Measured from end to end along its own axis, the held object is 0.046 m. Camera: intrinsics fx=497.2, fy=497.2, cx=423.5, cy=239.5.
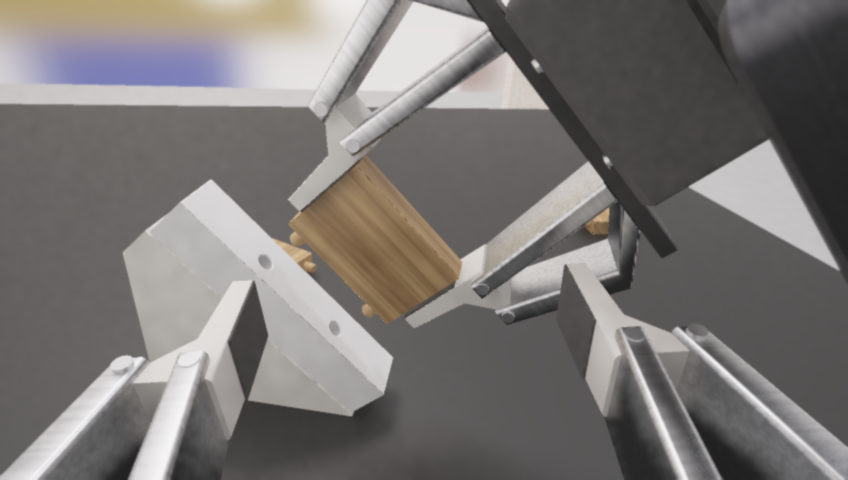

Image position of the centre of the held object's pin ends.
(331, 277)
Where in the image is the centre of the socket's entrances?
(301, 296)
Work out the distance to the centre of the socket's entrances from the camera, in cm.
21.8 cm
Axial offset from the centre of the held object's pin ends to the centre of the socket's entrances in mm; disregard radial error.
18.0 mm
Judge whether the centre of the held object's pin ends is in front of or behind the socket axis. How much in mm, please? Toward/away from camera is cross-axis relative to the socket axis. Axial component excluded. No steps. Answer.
in front, 0.7 mm
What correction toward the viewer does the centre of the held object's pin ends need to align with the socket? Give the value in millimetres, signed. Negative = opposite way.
-0.7
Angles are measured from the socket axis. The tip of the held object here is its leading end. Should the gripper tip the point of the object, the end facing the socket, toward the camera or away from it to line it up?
Toward the camera
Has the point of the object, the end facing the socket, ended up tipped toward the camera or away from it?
Away from it
